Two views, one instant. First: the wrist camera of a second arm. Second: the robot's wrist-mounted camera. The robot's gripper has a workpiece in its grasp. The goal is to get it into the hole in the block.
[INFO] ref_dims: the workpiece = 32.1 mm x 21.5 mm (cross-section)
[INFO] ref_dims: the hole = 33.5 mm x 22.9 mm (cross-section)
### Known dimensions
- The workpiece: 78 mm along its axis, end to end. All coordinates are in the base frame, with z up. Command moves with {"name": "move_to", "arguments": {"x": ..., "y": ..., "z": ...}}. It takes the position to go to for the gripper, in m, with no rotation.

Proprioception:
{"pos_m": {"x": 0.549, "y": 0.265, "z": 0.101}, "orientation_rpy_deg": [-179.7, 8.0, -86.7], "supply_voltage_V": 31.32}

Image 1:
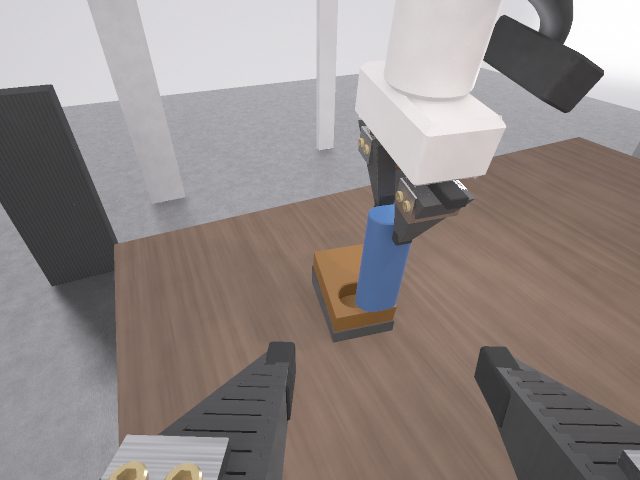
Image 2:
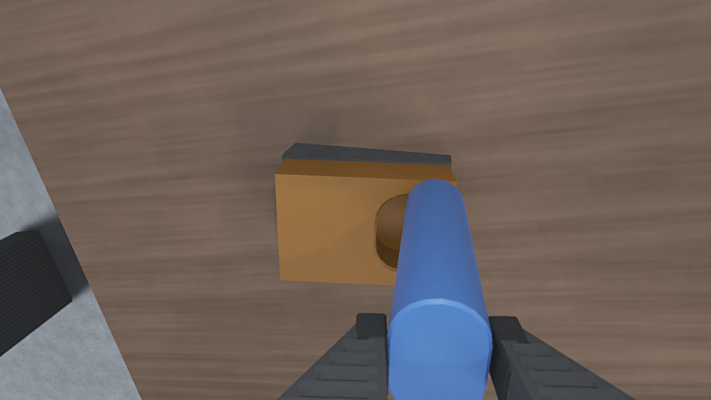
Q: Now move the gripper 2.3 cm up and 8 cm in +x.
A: {"name": "move_to", "arguments": {"x": 0.629, "y": 0.265, "z": 0.124}}

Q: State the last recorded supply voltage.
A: 31.32 V
